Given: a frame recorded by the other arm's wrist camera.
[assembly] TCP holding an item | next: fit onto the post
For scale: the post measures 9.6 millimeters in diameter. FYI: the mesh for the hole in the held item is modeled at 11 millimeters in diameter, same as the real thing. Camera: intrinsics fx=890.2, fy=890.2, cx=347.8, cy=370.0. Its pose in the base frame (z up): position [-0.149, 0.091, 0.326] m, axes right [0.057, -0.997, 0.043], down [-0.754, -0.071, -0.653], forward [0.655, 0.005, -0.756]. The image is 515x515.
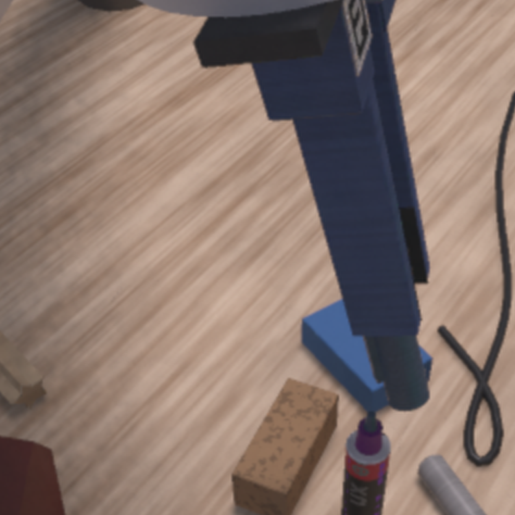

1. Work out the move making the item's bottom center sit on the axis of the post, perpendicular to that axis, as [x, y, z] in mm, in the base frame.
[2.0, 11.5, 0.0]

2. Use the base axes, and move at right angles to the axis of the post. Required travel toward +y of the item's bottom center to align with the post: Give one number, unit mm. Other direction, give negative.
+11.5

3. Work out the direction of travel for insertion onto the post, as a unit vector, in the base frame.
[0.00, 0.00, -1.00]

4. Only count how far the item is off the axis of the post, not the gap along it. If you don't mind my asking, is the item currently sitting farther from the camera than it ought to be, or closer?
closer

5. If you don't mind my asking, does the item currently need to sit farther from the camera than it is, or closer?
farther

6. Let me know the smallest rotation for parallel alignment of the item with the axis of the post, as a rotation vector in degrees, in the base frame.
[17, -13, 0]

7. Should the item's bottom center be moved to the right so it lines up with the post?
No

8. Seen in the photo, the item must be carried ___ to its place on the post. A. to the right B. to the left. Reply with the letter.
B

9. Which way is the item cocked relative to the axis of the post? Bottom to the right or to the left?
Right

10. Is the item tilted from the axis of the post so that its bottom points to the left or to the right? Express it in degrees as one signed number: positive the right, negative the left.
+17

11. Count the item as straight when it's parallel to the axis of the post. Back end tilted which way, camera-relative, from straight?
Away from the camera.

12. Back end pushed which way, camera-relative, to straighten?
Toward the camera.
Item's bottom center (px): (409, 398)
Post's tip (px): (371, 414)
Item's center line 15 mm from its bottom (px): (400, 361)
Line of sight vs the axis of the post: 38°
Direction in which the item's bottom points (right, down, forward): [0.23, 0.80, 0.56]
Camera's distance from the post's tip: 29.9 cm
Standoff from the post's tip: 12.1 mm
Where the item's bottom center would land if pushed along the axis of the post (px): (405, 421)
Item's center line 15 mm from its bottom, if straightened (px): (413, 368)
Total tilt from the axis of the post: 21°
